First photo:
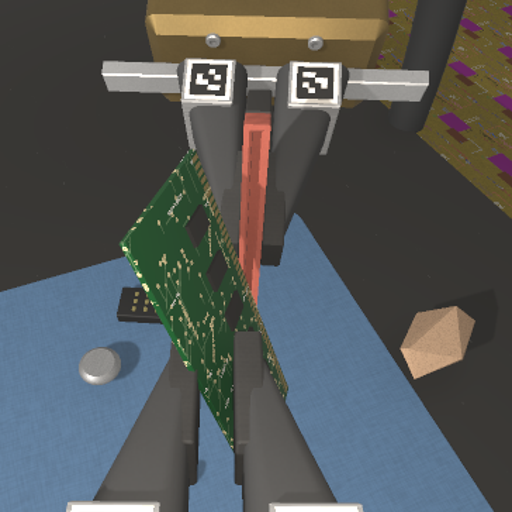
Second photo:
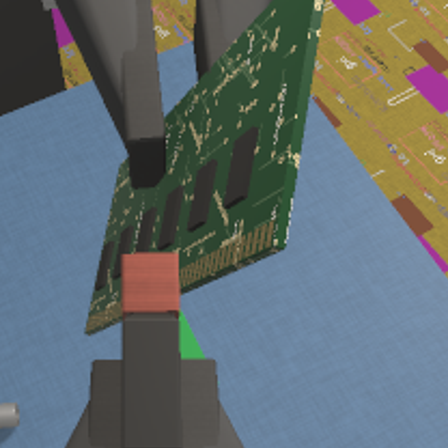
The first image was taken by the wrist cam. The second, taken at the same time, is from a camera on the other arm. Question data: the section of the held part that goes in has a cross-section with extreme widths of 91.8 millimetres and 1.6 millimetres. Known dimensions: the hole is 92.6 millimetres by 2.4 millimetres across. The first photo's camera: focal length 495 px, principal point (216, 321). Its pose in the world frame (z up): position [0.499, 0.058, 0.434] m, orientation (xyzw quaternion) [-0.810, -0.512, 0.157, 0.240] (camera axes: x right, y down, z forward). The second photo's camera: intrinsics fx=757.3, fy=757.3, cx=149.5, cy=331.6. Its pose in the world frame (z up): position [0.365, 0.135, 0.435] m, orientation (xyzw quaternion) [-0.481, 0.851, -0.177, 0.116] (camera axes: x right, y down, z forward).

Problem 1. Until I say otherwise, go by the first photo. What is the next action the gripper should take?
Swing the held part's rear end 11° to the right, pivoting on its leading end. Twist it 21° clockwise, as seen from its rear end. Then slide it straight in.

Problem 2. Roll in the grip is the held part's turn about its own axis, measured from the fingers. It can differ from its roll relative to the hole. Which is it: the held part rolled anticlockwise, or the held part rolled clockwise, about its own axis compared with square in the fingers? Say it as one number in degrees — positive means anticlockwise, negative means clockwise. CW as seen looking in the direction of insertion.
21
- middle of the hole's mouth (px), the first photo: (248, 274)
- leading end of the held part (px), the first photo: (247, 288)
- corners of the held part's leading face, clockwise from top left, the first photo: (193, 157), (198, 156), (287, 383), (282, 383)
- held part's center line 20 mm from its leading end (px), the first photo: (230, 332)
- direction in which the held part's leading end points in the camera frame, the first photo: [0.28, -0.66, 0.69]
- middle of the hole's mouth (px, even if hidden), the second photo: (153, 342)
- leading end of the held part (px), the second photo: (153, 305)
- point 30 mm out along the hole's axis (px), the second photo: (152, 187)
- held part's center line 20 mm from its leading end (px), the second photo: (173, 203)
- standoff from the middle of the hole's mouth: 6.9 mm
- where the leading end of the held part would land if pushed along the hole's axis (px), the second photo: (154, 342)
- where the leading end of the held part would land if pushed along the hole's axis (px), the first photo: (248, 274)

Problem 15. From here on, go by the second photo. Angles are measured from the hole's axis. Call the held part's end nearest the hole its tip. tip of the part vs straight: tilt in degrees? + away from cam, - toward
+2°
